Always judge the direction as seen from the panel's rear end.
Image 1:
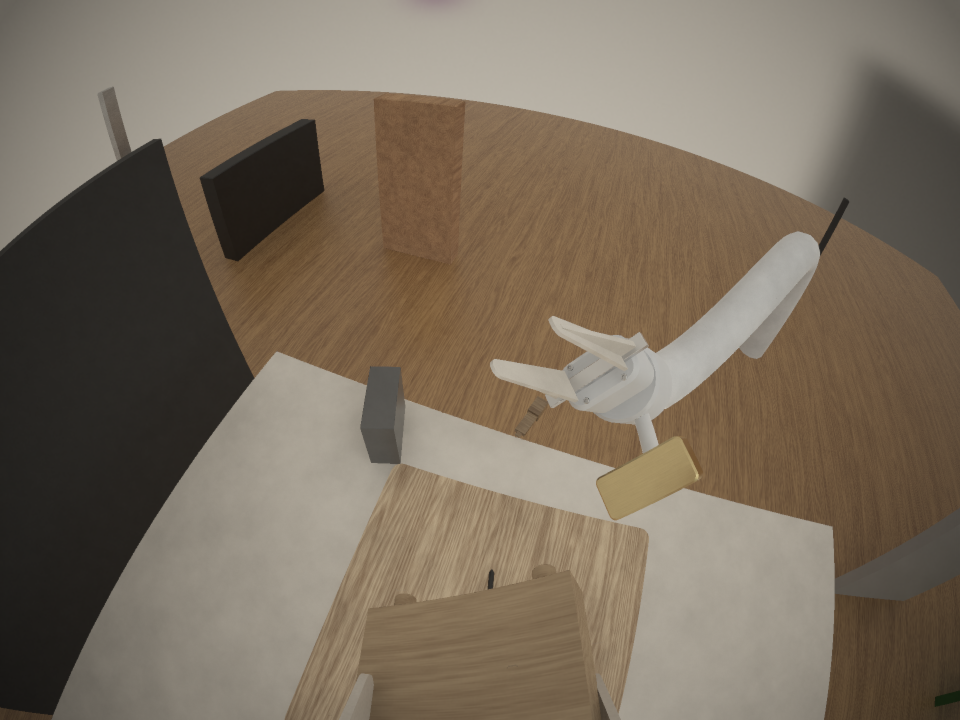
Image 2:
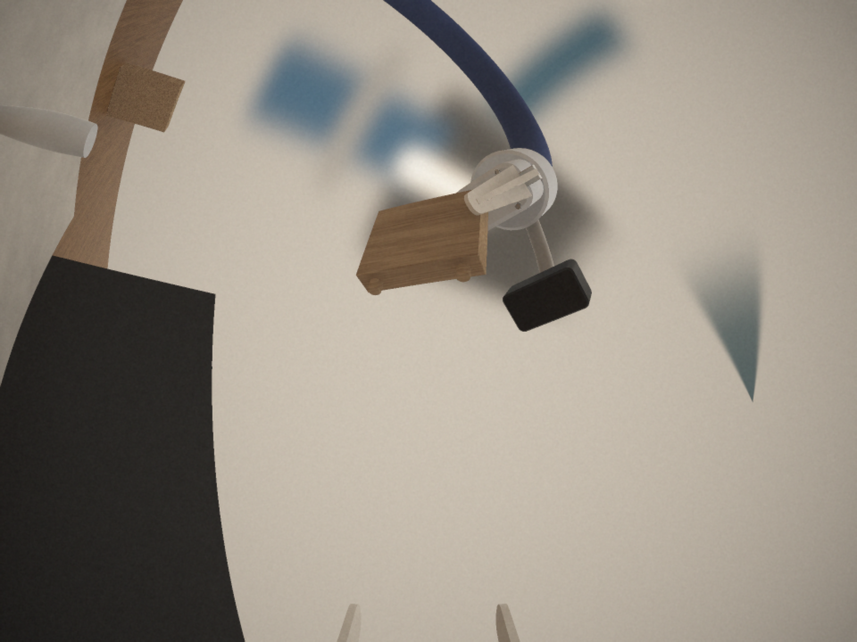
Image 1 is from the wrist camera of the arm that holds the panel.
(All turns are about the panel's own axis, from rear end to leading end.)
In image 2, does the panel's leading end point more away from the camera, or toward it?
toward
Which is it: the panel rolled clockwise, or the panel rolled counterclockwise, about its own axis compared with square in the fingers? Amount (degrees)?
24° counterclockwise
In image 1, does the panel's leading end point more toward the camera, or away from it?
away
